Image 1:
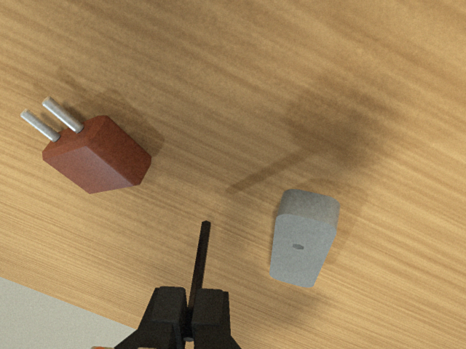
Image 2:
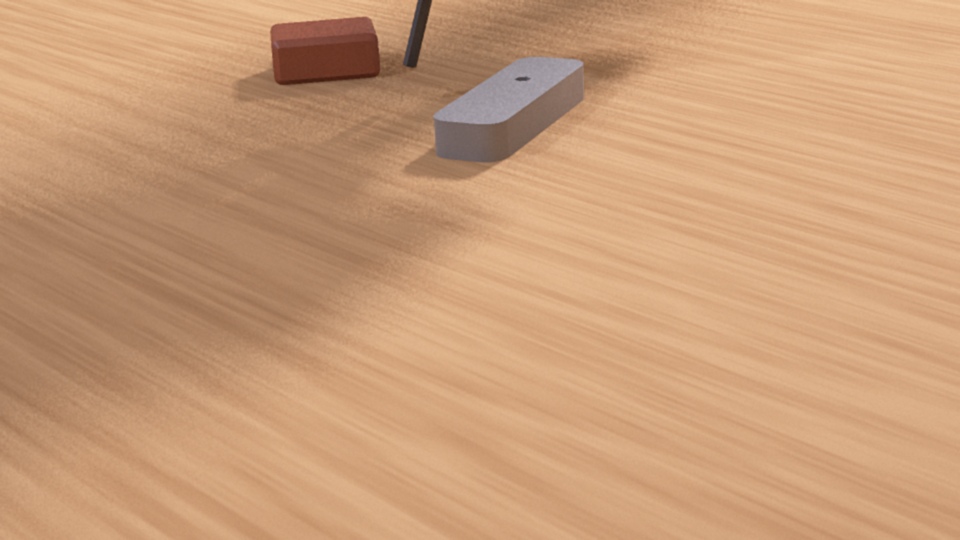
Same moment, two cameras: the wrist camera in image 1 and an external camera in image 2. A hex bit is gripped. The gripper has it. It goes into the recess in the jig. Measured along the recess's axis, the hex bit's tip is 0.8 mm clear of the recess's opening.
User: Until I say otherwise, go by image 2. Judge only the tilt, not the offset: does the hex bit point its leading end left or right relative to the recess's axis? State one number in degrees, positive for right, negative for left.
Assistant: -17
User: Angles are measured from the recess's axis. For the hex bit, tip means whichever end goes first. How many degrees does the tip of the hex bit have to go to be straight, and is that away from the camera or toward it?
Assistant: 5°, away from the camera
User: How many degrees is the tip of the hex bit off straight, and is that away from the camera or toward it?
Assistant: 5°, toward the camera
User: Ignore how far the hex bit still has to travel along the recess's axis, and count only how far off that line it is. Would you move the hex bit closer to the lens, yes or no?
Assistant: Yes
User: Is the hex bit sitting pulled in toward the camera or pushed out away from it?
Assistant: Pushed out away from the camera, 21.0 mm.
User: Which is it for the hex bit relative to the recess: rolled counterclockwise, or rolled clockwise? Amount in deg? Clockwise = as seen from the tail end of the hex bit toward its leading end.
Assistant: Unclear from this view: somewhere between 15° clockwise and 18° counterclockwise. I'd look again from closer, or from another side.
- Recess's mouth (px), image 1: [298, 246]
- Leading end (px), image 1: [206, 223]
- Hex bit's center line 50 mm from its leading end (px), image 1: [190, 328]
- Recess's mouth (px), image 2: [522, 78]
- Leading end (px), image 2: [409, 66]
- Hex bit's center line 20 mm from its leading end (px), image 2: [422, 10]
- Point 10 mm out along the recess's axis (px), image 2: [521, 49]
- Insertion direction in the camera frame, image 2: [0.05, 0.92, 0.38]
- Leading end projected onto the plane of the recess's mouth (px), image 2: [409, 68]
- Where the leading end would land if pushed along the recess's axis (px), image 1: [207, 221]
